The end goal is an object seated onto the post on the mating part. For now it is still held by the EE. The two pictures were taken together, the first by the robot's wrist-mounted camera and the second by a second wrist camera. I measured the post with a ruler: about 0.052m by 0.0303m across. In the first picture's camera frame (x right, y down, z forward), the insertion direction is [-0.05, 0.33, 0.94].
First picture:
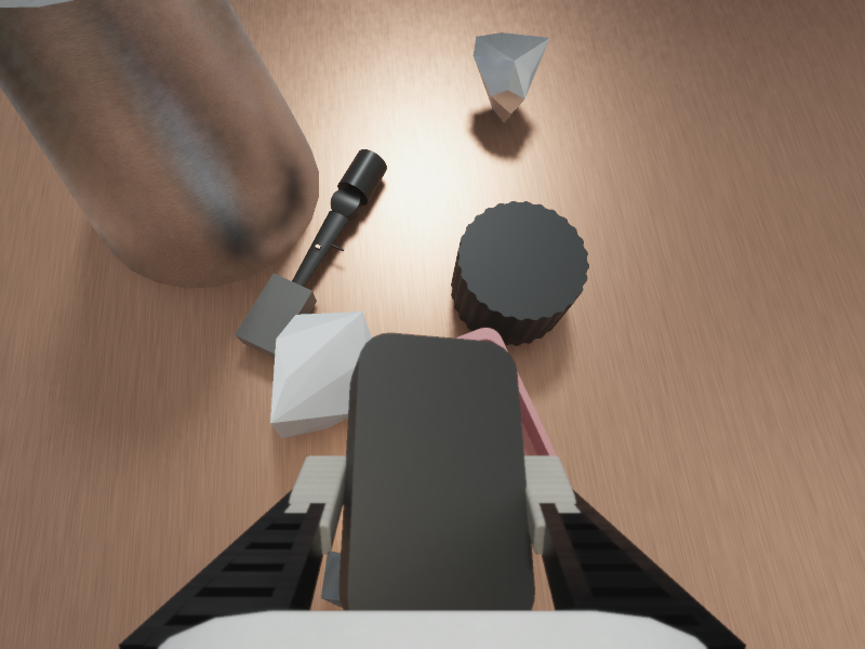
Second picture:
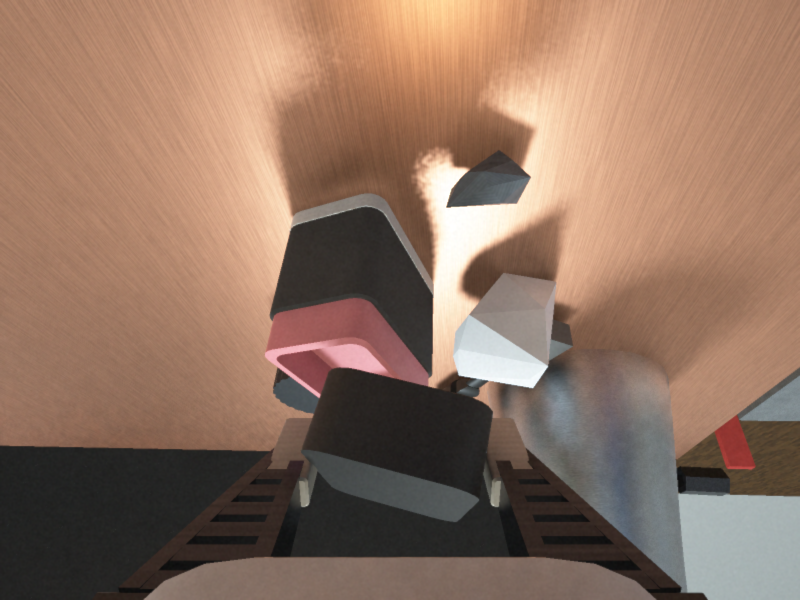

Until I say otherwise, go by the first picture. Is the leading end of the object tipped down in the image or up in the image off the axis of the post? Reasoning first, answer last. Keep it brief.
Leading end at [422, 480]
10 mm back along its center line: [433, 474]
If it were straight, that would be at [424, 478]
The difference has a component of 3.7 px up in the image
At about 4.95 px/mm, that's 3.7 / 4.95 = 0.7 mm
Its rear end leans asin(0.7 / 10) = 4° that way, so its leading end points down in the image
Final answer: Down

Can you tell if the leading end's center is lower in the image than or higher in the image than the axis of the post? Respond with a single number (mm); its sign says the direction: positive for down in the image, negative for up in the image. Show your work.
Leading end at [422, 480], post at [483, 428]
Gap along the axis ≈ 15.1 mm
Pushed straight on, it lands at [420, 483]
Its miss has a component of 55.2 px down in the image
Scale that way ≈ 3.95 px/mm
Offset = 55.2 / 3.95 = 14.0 mm
Final answer: +14.0

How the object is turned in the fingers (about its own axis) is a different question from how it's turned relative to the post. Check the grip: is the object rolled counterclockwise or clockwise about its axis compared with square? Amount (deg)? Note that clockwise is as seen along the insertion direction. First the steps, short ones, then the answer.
Across its leading end, its midline runs from [422, 362] to [423, 624]
Square in the fingers, that would run from [423, 362] to [421, 624]
So it's rolled about 1° counterclockwise
Final answer: 1° counterclockwise

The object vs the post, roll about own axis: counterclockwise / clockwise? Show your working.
Across its leading end, its midline runs from [422, 362] to [423, 624]
Matched to the post, that would run from [379, 367] to [473, 610]
So it's rolled about 22° clockwise
Final answer: Clockwise

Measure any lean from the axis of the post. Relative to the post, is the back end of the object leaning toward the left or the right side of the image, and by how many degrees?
Toward the right side, 12 degrees

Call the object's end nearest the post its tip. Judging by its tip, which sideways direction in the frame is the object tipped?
Left
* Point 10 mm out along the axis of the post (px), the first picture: [489, 423]
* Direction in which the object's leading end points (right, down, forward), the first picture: [-0.25, 0.39, 0.89]
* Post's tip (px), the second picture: [354, 385]
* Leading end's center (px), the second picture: [408, 421]
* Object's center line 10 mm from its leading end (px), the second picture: [398, 461]
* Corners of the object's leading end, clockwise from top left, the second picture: [324, 360], [498, 402], [466, 462], [352, 432]
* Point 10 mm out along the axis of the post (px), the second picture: [350, 418]
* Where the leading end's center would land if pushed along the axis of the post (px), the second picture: [410, 366]

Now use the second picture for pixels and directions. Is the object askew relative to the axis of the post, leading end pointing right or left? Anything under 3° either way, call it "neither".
Right

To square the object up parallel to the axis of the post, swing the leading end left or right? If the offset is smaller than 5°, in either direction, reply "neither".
Left
